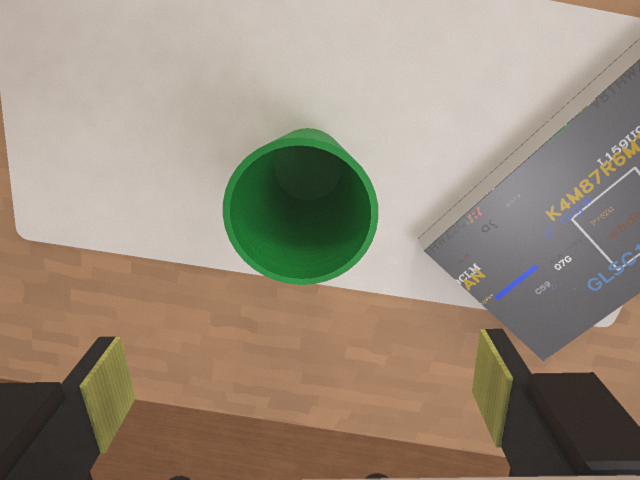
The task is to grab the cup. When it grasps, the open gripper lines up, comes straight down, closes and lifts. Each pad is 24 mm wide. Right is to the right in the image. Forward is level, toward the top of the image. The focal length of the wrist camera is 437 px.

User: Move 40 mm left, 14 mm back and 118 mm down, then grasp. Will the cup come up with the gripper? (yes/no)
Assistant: no

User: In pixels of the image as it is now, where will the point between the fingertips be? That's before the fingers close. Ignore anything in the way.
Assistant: [241, 248]

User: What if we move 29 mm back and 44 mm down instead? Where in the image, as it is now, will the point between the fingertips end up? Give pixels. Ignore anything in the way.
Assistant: [307, 352]

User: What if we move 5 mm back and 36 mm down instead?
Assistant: [305, 314]
